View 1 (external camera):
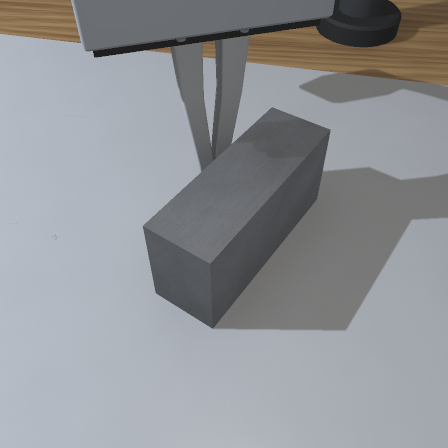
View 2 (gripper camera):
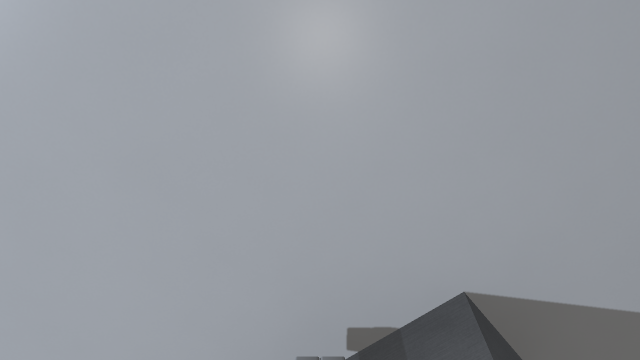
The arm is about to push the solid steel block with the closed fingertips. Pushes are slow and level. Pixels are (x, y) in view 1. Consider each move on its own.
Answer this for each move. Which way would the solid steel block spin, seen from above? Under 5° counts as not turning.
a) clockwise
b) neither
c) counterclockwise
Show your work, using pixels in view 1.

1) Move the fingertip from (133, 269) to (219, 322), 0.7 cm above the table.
Center of mass: (244, 210)
Looking along the push, its line passes 6.3 cm right of the center of mass.
Pushing on the right turns it counterclockwise.
Answer: c

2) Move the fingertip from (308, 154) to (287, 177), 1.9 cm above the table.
Center of mass: (244, 210)
Looking along the push, its line passes 0.1 cm left of the center of mass.
That leaves almost no lever to turn it.
Answer: b

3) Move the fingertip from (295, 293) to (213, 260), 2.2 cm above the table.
Center of mass: (244, 210)
Looking along the push, its line passes 3.8 cm left of the center of mass.
Pushing on the left turns it clockwise.
Answer: a

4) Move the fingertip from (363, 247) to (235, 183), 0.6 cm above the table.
Center of mass: (244, 210)
Looking along the push, its line passes 4.0 cm right of the center of mass.
Pushing on the right turns it counterclockwise.
Answer: c

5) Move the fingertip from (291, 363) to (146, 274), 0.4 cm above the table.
Center of mass: (244, 210)
Looking along the push, its line passes 6.1 cm left of the center of mass.
Pushing on the left turns it clockwise.
Answer: a

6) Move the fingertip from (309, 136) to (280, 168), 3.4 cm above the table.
Center of mass: (244, 210)
The line of the push goes through the center of mass.
That leaves almost no lever to turn it.
Answer: b

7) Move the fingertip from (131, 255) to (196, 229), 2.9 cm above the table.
Center of mass: (244, 210)
Looking along the push, its line passes 0.2 cm left of the center of mass.
The fingertip meets that side 63° from head-on, so it slides along it, and the force ends up right of the center of mass.
That turns it counterclockwise.
Answer: c

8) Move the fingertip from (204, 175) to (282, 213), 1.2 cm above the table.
Center of mass: (244, 210)
Looking along the push, its line passes 2.9 cm left of the center of mass.
Pushing on the left turns it clockwise.
Answer: a
